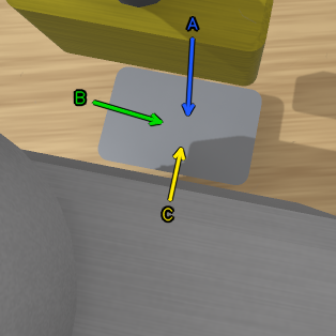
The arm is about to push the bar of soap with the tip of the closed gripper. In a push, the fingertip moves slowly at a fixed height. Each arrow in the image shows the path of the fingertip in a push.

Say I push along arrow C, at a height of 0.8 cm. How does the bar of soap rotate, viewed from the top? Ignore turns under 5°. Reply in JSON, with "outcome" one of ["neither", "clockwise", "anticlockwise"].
{"outcome": "neither"}

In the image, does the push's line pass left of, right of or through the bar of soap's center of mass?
Through it

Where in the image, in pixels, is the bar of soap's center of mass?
(184, 128)

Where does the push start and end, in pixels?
From (170, 199) to (181, 149)
